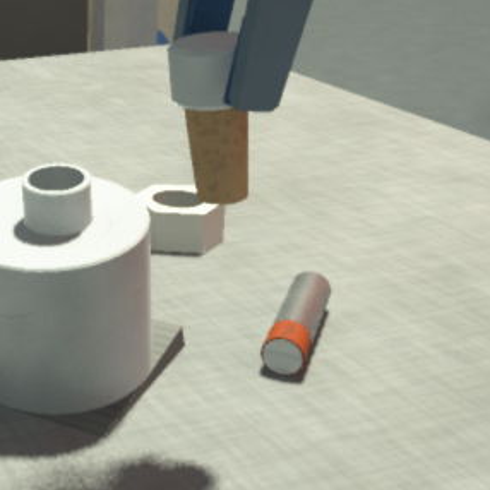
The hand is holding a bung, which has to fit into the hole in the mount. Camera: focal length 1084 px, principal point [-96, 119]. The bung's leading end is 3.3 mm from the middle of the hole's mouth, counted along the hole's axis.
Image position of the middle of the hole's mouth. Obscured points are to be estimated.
[55, 178]
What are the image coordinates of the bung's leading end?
[222, 195]
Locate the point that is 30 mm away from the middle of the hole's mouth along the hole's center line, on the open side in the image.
[48, 58]
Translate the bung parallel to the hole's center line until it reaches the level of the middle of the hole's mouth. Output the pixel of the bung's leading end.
[222, 209]
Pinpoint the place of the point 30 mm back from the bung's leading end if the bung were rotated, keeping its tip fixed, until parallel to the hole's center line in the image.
[223, 64]
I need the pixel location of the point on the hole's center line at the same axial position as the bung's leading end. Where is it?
[55, 165]
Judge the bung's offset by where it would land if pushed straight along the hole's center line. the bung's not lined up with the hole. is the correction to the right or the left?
to the left
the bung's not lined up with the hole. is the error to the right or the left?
to the right
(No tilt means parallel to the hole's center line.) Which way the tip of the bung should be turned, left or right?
It should be turned to the left.
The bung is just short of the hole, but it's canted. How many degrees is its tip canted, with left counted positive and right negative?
-4°
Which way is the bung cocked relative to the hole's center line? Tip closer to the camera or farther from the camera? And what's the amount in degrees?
closer, 7°
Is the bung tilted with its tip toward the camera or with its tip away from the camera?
It's tilted 7° with its tip toward the camera.
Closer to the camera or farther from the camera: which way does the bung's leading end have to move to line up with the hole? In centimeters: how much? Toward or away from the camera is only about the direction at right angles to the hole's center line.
farther, 1.62 cm
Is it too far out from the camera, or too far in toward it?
Too far in toward the camera, 16.2 mm.
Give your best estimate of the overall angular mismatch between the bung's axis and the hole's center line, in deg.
8°
